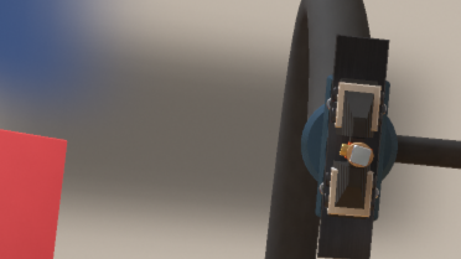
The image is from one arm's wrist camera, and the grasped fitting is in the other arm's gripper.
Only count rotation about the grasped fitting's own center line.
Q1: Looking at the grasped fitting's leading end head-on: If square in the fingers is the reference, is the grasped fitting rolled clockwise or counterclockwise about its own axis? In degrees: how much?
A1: Clockwise, 12 degrees

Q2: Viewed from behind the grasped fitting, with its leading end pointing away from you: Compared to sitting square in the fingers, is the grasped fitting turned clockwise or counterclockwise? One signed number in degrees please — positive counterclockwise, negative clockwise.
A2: 12

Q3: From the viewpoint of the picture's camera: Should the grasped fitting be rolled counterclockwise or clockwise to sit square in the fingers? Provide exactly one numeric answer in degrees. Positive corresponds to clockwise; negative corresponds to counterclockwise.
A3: -12
